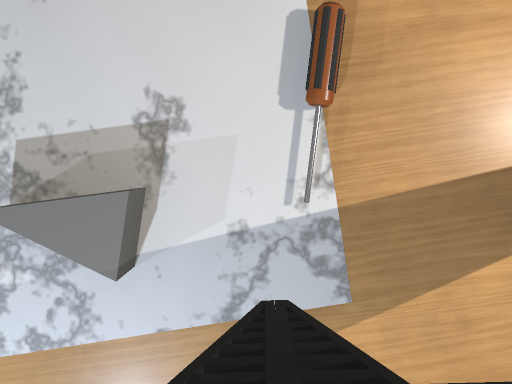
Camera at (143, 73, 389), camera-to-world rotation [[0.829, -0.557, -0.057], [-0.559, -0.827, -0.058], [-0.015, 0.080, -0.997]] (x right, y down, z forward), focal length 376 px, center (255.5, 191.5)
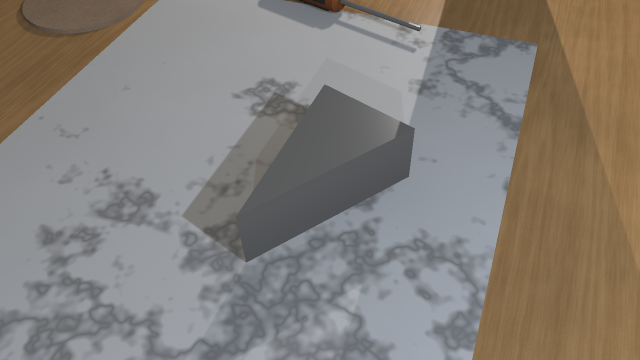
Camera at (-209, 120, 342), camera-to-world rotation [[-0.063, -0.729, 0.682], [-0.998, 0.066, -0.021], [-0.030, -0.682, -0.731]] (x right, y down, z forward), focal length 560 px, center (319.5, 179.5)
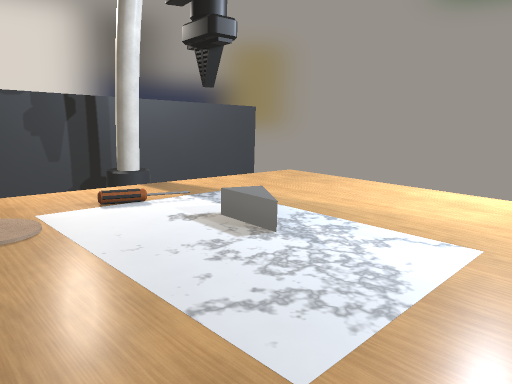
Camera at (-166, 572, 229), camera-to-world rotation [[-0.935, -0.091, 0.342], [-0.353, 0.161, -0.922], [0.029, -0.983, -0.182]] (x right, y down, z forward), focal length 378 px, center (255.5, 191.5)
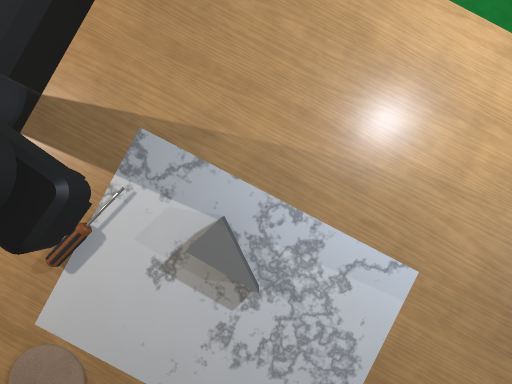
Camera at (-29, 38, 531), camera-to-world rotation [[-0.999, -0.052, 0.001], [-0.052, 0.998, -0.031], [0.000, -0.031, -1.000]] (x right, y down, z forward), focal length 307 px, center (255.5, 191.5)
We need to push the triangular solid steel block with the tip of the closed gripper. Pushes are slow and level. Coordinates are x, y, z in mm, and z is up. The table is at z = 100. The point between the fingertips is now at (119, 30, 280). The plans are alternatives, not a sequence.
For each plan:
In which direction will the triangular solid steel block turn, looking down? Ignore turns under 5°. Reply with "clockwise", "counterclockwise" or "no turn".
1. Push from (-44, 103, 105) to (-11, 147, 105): clockwise
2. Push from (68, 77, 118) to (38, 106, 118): counterclockwise
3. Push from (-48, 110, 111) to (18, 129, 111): clockwise
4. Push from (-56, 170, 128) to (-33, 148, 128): no turn
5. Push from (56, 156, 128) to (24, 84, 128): clockwise
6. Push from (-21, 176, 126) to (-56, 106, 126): counterclockwise
